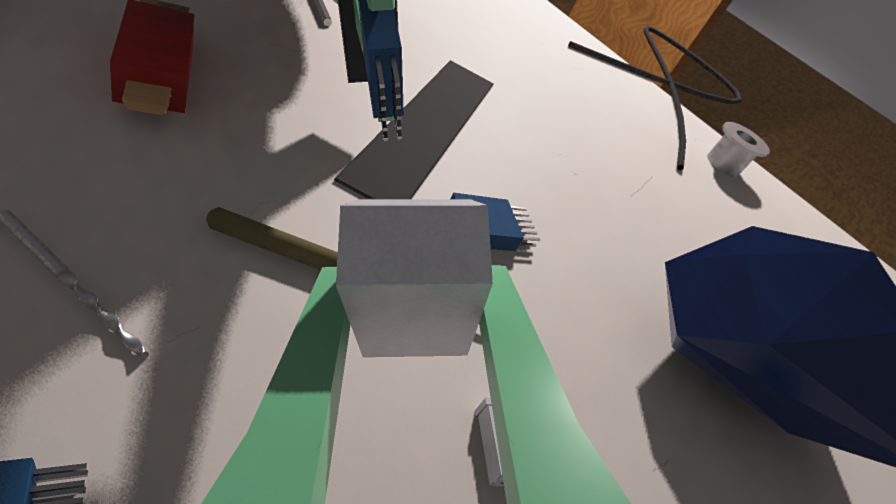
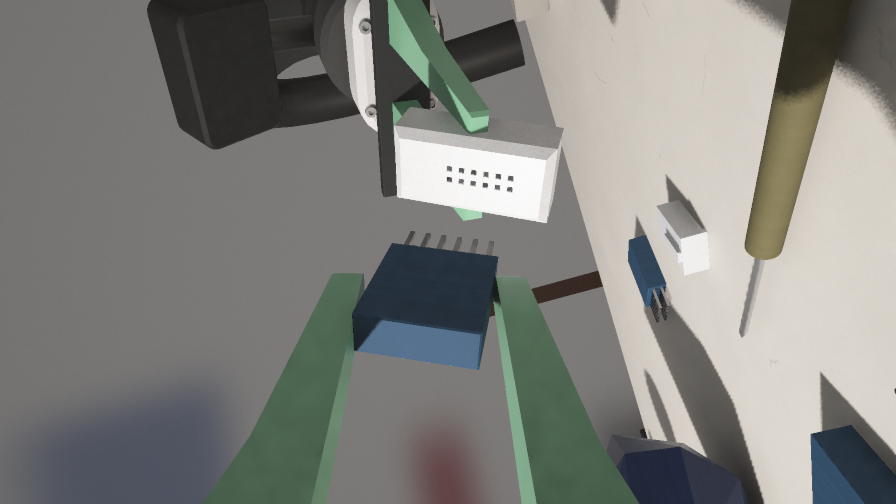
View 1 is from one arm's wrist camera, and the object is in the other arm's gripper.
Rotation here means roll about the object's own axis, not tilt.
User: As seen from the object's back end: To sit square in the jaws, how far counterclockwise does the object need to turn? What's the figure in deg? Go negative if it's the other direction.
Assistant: 0.5
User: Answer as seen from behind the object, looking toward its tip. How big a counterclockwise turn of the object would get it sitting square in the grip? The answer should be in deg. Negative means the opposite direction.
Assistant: 0.5
